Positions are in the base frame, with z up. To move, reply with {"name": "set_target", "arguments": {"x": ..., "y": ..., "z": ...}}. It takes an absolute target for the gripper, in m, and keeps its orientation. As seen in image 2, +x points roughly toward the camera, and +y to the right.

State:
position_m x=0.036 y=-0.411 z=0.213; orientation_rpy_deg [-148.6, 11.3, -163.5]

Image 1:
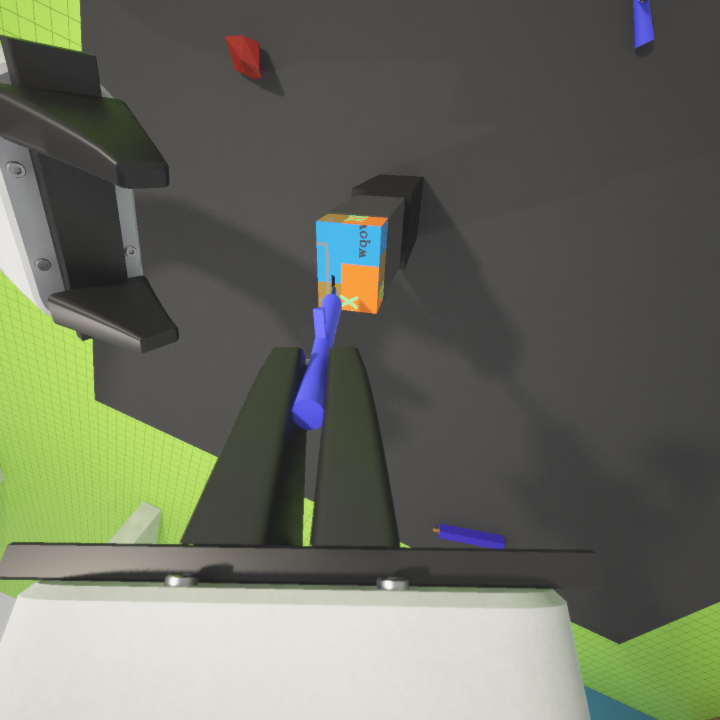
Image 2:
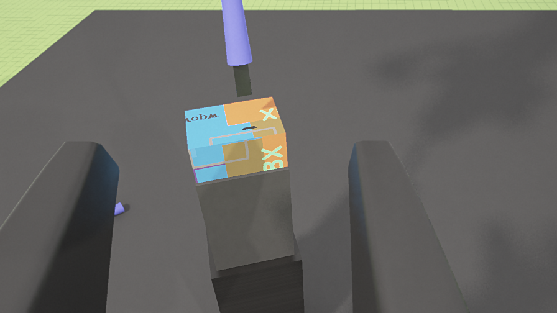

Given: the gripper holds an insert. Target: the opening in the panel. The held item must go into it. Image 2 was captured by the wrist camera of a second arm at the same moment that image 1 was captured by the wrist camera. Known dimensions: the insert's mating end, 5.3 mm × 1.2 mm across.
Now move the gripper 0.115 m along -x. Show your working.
Now at x=0.036 y=-0.411 z=0.213
Move by x=-0.115 y=0.000 z=0.000
x: 0.036 - 0.115 = -0.079
y: -0.411 + 0.000 = -0.411
z: 0.213 + 0.000 = 0.213
Final answer: {"name": "set_target", "arguments": {"x": -0.079, "y": -0.411, "z": 0.213}}
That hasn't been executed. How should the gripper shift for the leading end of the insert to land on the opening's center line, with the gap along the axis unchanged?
{"name": "set_target", "arguments": {"x": 0.040, "y": -0.410, "z": 0.213}}
